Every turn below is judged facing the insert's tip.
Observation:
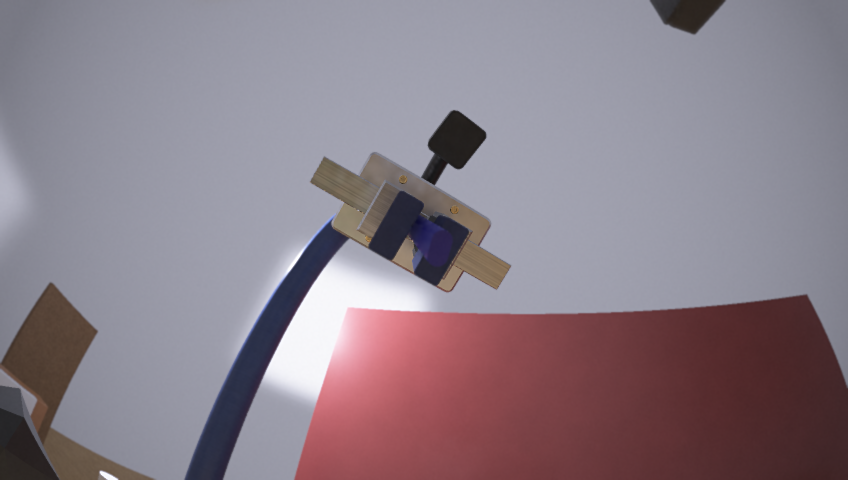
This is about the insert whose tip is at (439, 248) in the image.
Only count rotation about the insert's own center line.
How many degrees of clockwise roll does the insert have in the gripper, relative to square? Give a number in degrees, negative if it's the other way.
-15
